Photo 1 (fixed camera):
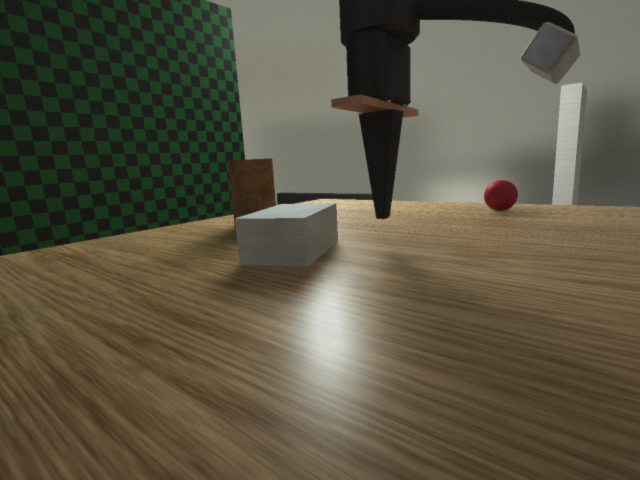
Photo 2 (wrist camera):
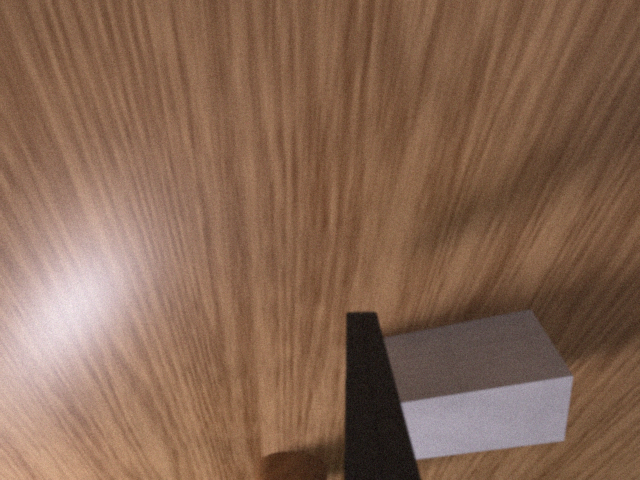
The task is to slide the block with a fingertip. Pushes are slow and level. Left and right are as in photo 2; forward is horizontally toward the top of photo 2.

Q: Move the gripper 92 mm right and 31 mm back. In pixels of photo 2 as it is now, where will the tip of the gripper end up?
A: (558, 365)

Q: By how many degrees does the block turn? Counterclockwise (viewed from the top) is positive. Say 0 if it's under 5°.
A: -16
